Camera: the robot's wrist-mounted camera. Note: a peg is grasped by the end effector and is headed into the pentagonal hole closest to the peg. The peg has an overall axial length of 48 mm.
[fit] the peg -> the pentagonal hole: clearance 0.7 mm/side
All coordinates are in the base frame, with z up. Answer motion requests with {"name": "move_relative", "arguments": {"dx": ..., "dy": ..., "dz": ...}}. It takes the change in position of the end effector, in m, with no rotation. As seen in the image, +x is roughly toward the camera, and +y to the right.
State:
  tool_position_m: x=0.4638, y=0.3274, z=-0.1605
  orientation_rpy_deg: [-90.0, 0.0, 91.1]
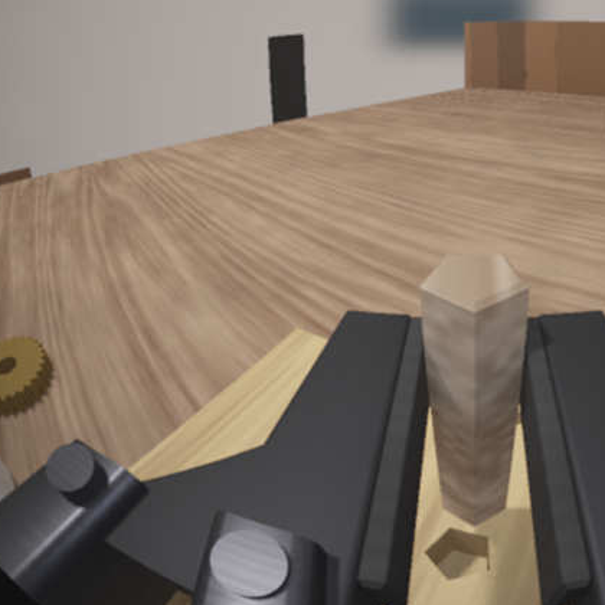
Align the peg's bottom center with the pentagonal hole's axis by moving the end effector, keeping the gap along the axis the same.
{"name": "move_relative", "arguments": {"dx": 0.0064, "dy": -0.0023, "dz": 0.0000}}

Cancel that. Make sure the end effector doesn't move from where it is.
{"name": "move_relative", "arguments": {"dx": 0.0000, "dy": 0.0000, "dz": 0.0000}}
